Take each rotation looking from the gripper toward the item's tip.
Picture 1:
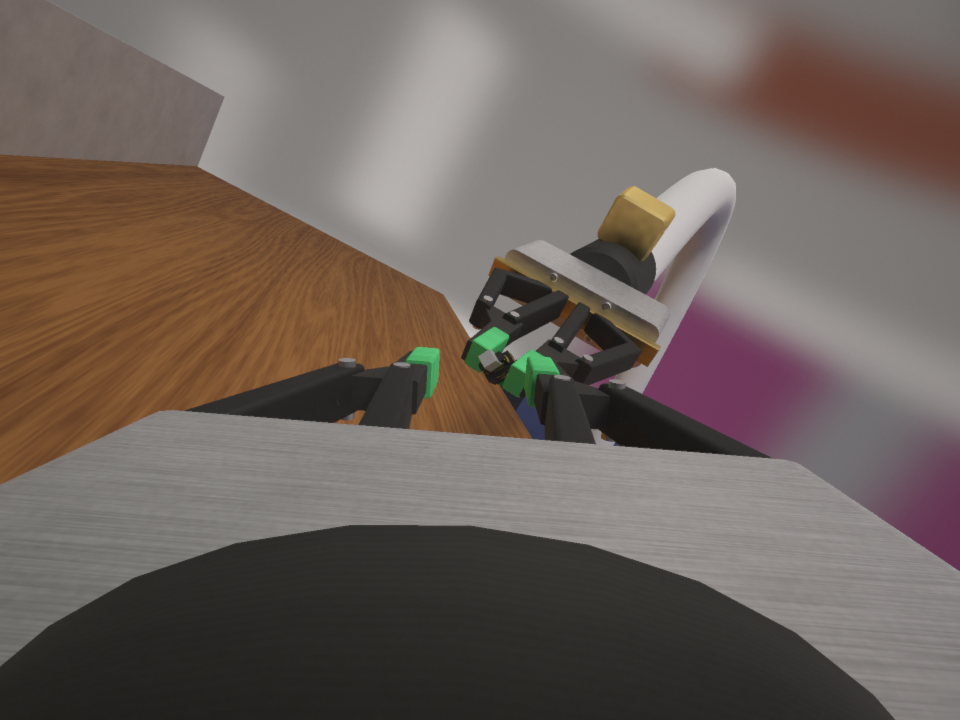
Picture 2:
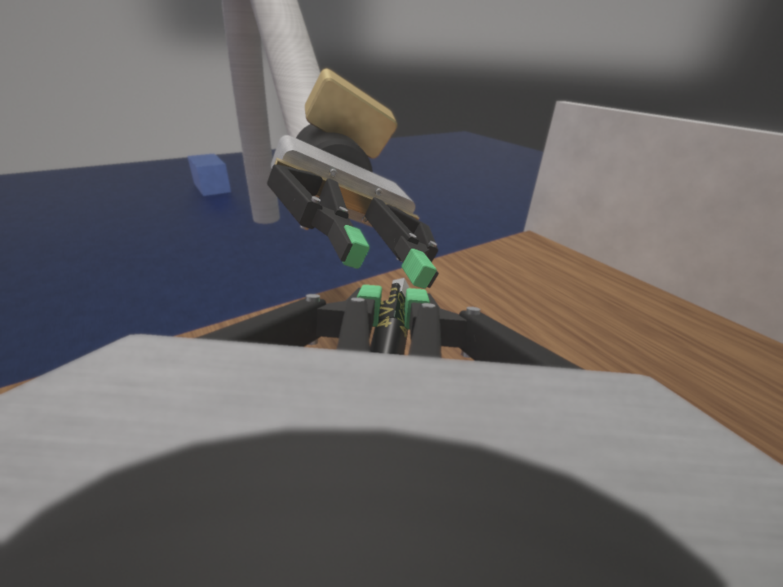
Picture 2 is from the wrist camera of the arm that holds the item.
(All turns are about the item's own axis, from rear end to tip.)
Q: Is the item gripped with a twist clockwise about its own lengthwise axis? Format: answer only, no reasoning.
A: no
